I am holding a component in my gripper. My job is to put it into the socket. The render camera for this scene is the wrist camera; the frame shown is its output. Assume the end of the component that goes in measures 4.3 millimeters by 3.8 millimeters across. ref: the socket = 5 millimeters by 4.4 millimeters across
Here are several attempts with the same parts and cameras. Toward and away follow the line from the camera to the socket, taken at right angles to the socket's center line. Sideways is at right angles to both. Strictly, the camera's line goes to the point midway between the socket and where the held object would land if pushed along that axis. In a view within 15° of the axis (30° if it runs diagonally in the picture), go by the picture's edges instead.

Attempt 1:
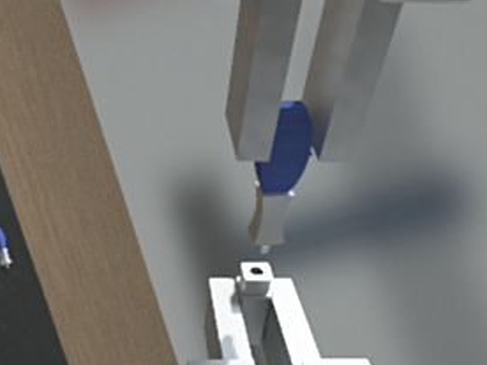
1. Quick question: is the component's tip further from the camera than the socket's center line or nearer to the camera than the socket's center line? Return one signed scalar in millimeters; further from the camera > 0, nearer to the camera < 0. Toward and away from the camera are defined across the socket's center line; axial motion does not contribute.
-3.4
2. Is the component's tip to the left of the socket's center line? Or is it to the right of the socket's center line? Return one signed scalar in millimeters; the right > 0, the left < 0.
0.5
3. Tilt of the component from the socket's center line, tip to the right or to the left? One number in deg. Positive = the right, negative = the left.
0
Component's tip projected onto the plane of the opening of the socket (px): (257, 278)
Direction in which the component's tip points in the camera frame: [-0.02, 0.81, 0.59]

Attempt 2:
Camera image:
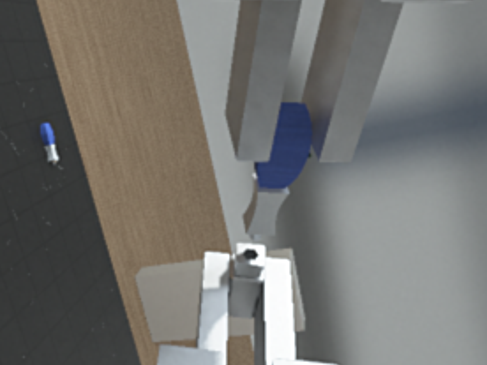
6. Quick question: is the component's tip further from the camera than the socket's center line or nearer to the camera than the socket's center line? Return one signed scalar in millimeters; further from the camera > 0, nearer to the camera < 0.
3.5
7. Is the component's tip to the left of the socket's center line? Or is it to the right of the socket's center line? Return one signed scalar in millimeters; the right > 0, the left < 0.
0.0
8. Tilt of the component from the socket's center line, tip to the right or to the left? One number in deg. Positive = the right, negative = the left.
-2
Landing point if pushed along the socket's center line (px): (252, 246)
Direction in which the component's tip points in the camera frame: [-0.06, 0.71, 0.70]

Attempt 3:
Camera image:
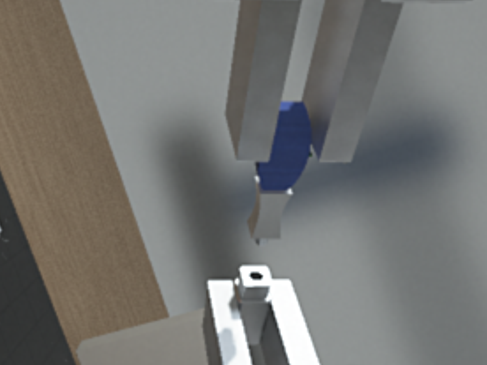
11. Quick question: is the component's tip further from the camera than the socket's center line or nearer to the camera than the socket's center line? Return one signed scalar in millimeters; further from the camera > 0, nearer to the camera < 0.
3.1
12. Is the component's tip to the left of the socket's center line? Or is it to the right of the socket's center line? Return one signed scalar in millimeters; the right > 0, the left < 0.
-0.8
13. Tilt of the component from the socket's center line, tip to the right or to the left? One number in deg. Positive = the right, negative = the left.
0
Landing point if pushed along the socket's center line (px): (255, 268)
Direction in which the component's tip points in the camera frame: [-0.02, 0.75, 0.66]

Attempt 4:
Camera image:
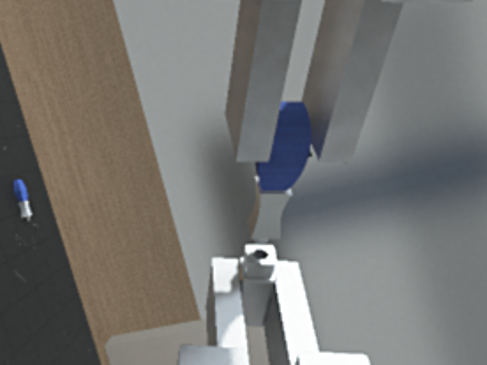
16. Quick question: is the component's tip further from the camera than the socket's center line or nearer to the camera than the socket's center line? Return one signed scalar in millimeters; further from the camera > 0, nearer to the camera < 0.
2.1
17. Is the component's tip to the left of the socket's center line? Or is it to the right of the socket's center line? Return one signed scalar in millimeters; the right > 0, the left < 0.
-0.9
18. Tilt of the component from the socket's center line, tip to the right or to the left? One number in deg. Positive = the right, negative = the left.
0
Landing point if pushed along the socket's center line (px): (259, 249)
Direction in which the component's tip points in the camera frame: [-0.03, 0.75, 0.66]

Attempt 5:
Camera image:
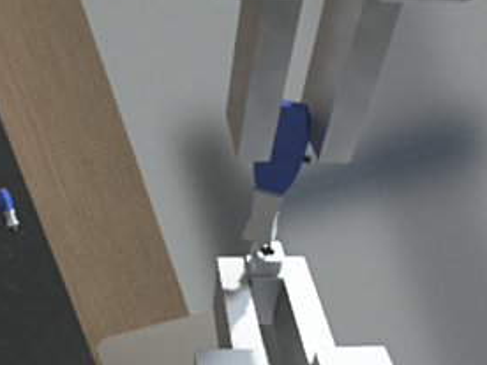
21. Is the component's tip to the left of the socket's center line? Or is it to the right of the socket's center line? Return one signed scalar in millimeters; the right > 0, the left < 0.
-3.6
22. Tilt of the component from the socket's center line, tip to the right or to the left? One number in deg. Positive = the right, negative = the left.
-3
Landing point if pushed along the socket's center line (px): (255, 251)
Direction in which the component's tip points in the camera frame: [-0.08, 0.80, 0.59]

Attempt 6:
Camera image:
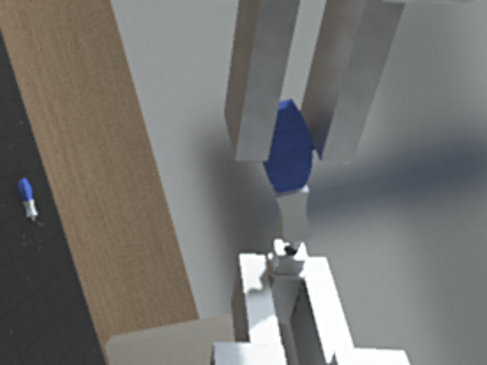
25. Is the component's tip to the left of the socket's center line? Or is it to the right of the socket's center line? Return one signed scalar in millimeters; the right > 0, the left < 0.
1.4
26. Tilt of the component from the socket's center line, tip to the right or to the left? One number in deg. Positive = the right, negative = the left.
17
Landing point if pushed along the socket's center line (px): (295, 250)
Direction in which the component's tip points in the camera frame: [0.25, 0.78, 0.57]
